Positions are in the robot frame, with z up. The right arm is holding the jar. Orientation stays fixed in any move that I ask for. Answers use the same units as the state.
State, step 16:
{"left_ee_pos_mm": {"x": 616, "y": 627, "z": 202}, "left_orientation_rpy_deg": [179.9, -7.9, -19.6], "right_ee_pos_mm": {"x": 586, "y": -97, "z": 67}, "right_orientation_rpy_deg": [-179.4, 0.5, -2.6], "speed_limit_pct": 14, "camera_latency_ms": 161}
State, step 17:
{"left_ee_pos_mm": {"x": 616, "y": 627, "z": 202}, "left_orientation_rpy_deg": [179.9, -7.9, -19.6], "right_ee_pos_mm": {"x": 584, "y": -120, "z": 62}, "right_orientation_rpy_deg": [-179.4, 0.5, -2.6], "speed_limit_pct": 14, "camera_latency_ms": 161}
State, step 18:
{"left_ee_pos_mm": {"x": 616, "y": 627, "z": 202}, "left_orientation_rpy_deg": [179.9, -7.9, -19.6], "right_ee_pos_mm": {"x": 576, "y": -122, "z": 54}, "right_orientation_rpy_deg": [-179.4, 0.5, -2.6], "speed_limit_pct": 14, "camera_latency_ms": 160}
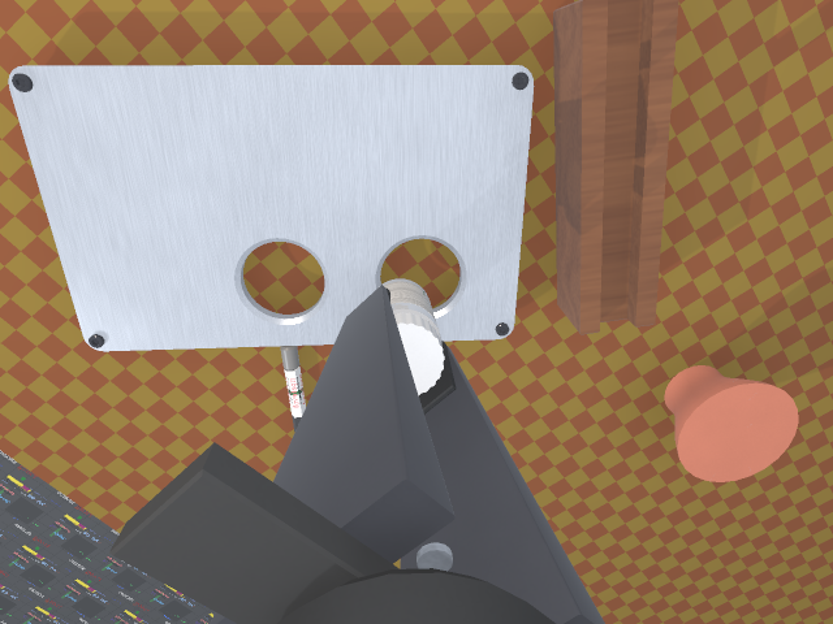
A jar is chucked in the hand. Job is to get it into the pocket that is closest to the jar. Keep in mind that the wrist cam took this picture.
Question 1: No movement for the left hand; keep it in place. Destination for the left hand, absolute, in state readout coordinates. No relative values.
{"x": 616, "y": 627, "z": 202}
